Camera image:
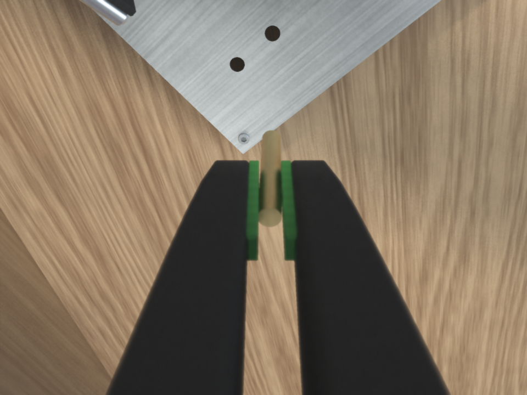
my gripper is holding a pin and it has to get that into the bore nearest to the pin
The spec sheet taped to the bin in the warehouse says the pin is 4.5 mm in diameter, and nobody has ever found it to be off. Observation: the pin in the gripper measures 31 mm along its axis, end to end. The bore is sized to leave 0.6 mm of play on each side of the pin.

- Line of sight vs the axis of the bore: 16°
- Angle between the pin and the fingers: 1°
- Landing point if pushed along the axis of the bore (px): [268, 41]
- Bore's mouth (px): [272, 33]
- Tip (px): [271, 138]
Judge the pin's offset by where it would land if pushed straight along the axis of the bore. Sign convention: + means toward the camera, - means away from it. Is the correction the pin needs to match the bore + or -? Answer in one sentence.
The correction is +.
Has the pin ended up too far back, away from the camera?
Yes
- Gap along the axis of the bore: 74 mm
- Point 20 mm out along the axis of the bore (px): [273, 51]
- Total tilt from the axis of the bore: 1°
